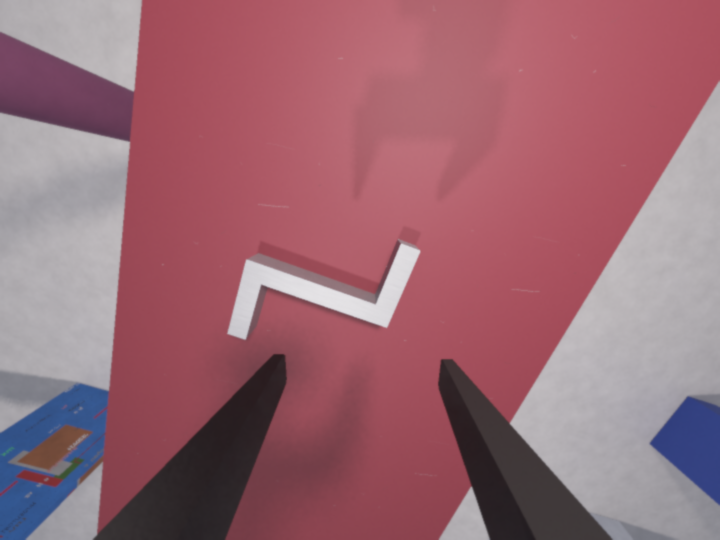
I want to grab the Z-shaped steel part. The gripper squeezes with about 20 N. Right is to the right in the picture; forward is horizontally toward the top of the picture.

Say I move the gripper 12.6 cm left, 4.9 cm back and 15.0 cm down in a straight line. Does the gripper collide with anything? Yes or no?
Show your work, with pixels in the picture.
Path of the gripper's tip: (362, 369) to (249, 320)
Height above the table: 18.1 cm to 3.2 cm
Nothing is in the way.
Answer: No
